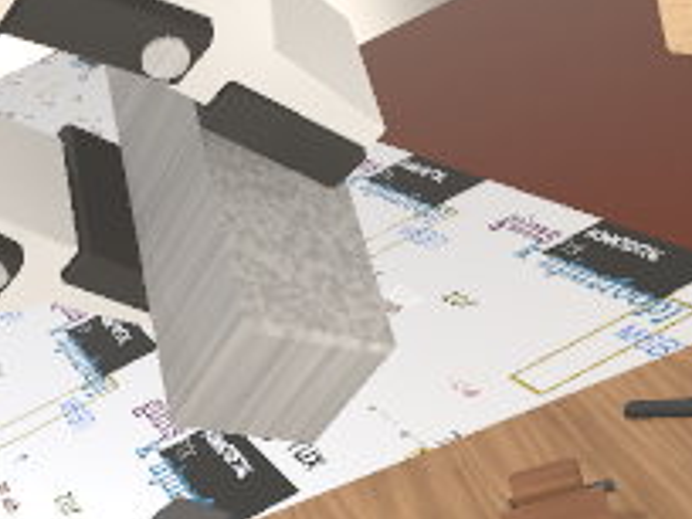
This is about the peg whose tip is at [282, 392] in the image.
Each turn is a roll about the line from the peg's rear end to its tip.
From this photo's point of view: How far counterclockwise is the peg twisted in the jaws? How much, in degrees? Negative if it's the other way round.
12.5
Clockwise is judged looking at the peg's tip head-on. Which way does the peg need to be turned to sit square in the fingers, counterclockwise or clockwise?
Clockwise
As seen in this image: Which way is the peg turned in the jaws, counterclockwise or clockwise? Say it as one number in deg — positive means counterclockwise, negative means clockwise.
12.5
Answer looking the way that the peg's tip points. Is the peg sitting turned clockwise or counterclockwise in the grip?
Clockwise
